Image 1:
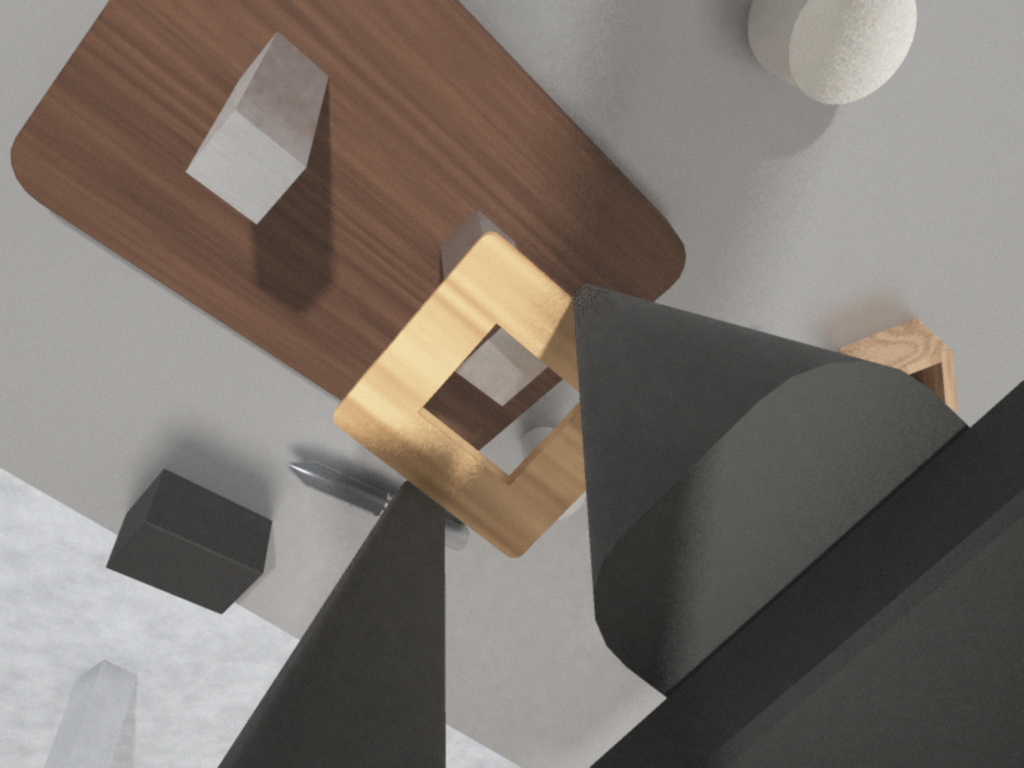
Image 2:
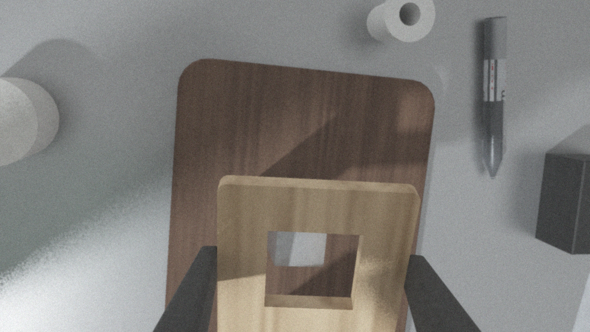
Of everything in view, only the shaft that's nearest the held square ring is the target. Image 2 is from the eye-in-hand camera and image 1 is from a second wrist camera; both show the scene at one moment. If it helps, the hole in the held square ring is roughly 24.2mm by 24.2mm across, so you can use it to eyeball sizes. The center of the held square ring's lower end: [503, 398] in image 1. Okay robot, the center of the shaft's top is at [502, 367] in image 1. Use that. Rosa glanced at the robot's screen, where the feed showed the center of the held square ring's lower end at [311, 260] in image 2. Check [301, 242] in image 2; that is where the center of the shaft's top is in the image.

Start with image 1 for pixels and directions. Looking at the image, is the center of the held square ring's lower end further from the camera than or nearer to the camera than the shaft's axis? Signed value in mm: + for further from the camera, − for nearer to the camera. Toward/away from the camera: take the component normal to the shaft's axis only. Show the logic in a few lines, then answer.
Image 1: leading end at [503, 398], shaft at [502, 367]
Image 2: leading end at [311, 260], shaft at [301, 242]
Let g be the gap along the axis, d the offset away from image 1's camera, and s the offset to the right in image 1
s ≈ -1.1 mm
In image 1 it looks 6.2 mm out along the axis: 0.57 g + 0.82 d = 6.2
In image 2 it looks -0.4 mm across the axis (right is positive): 0.95 d - 0.3 s = -0.4
Solving: g = 12.0 mm, d = -0.8 mm
Final answer: -0.8
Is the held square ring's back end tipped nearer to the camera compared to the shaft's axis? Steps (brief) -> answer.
If it were straight, the held square ring would be seen about 37° from end-on
It's seen about 19° from end-on
Its back end leans 37 - 19 = 18° nearer to the camera, so its leading end points further from the camera
Final answer: yes
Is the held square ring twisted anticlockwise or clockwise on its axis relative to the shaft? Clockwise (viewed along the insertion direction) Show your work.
Across its leading end, its midline runs from [408, 321] to [592, 471]
Matched to the shaft, that would run from [413, 316] to [587, 476]
So it's rolled about 3° anticlockwise
Final answer: anticlockwise
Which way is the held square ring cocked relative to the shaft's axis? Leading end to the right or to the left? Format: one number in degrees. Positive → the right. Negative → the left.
4
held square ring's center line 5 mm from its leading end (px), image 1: [503, 407]
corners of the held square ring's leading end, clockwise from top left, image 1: [489, 225], [674, 387], [514, 550], [333, 410]
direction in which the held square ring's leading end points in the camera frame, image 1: [0.00, -0.31, 0.95]
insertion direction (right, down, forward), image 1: [-0.12, -0.58, 0.81]
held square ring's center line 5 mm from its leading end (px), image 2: [312, 271]
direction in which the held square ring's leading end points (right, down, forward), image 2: [-0.01, -0.43, 0.90]
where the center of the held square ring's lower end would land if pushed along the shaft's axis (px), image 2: [302, 246]
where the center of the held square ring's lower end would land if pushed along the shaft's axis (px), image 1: [496, 366]
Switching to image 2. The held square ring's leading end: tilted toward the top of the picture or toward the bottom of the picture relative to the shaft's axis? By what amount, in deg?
16° up
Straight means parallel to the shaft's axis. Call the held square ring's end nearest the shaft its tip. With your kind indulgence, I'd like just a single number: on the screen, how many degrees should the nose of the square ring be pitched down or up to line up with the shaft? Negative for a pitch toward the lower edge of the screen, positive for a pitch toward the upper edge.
-16°
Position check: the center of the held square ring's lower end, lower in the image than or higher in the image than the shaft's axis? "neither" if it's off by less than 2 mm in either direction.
neither
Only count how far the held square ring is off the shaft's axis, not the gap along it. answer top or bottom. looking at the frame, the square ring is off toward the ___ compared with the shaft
bottom
